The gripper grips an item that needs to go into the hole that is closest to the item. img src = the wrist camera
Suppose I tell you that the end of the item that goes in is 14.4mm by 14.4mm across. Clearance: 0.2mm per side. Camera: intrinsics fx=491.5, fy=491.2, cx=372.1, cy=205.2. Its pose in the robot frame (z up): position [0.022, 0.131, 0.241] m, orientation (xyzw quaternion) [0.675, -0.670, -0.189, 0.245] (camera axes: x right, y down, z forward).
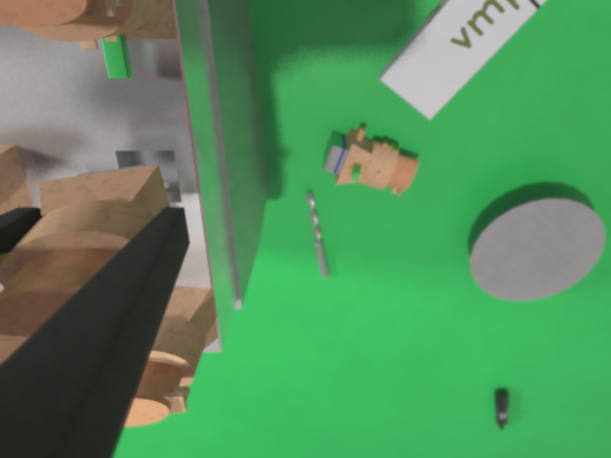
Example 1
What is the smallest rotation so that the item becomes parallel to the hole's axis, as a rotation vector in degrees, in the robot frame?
[-7, 1, 2]
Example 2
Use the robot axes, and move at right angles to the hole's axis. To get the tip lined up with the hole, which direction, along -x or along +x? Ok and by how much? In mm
0.5 mm -x
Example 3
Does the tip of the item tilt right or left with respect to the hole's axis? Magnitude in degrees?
7° left
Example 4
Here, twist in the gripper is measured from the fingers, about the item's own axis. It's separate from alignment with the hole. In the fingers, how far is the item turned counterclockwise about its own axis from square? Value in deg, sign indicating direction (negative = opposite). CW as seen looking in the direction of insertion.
5
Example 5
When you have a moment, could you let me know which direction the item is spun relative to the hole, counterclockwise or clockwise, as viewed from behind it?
Counterclockwise
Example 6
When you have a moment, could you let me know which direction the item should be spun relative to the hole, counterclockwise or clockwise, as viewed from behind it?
Clockwise
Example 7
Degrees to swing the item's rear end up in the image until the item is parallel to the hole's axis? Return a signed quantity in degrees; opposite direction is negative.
1
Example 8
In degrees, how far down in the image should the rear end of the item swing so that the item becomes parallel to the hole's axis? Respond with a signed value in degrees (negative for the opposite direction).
-1
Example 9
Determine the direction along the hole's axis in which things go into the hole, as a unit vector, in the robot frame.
[-0.21, 0.00, -0.98]
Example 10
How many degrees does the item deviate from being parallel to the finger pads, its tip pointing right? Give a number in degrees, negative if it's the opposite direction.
-12
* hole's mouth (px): (149, 177)
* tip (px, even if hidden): (121, 196)
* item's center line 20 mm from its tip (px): (97, 235)
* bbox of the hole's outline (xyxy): [115, 150, 181, 203]
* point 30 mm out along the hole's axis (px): (101, 227)
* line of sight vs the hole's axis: 28°
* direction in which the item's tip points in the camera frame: [-0.21, -0.41, 0.89]
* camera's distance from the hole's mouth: 14.3 cm
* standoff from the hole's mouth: 14.5 mm
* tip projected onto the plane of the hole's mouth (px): (143, 175)
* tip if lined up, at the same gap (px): (128, 198)
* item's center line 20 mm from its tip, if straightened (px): (83, 234)
